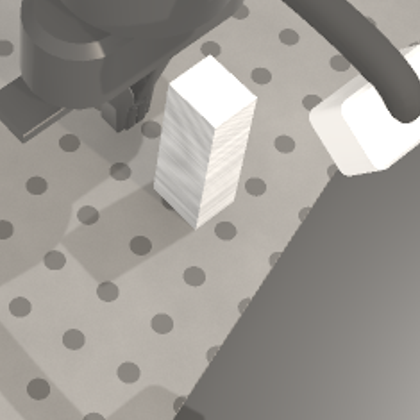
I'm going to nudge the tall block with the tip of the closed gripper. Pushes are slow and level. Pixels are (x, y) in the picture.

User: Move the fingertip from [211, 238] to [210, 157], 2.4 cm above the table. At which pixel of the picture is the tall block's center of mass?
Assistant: [202, 144]

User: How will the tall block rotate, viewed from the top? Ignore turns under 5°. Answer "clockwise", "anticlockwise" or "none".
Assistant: anticlockwise
